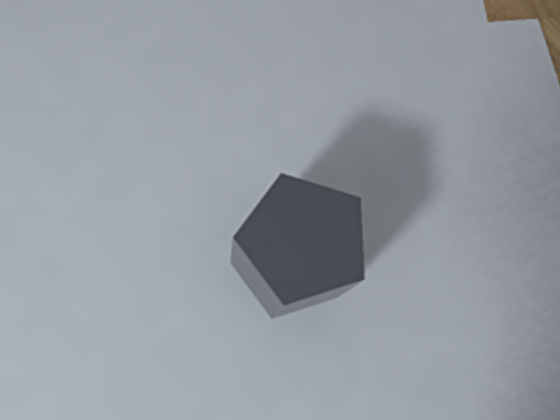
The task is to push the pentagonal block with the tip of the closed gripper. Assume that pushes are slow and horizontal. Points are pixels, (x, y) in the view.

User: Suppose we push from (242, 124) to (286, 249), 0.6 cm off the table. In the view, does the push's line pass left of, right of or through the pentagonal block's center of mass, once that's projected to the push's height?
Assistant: Through it

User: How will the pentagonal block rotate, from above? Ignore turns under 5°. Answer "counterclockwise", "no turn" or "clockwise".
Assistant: no turn
